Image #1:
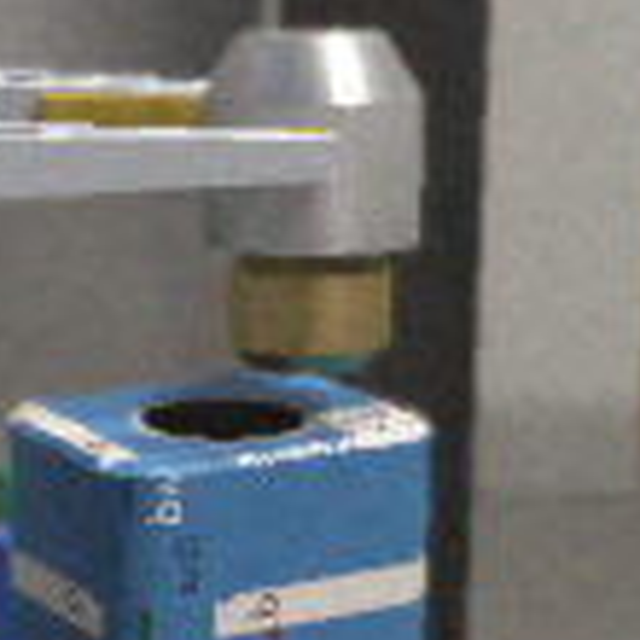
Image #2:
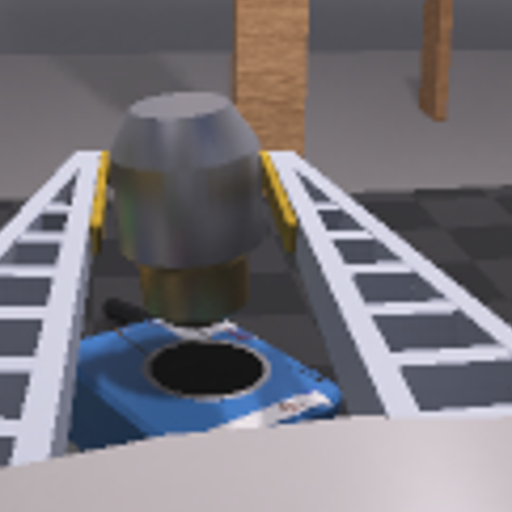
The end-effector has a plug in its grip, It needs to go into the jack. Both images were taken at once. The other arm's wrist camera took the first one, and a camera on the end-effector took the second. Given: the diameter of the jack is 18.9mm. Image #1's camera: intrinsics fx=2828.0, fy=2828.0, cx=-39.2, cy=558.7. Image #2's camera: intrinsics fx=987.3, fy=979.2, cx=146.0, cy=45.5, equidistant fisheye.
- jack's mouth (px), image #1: (223, 419)
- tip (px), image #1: (307, 366)
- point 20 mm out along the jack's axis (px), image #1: (224, 246)
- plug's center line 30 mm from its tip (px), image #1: (309, 98)
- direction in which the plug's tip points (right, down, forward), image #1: [0.02, 0.98, 0.22]
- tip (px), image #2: (197, 311)
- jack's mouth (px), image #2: (206, 368)
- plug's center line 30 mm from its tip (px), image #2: (183, 147)
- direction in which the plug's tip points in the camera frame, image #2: [0.09, 0.98, 0.19]
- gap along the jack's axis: 6.1 mm
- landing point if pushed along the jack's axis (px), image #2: (196, 342)
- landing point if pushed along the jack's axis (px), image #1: (306, 418)
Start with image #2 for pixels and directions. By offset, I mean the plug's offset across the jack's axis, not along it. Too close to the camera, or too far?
Too far.
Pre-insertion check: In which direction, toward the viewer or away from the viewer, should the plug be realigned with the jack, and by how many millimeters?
Toward the viewer, 9.3 mm
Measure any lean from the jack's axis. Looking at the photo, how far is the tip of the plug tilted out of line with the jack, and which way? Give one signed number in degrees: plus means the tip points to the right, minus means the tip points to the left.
5°
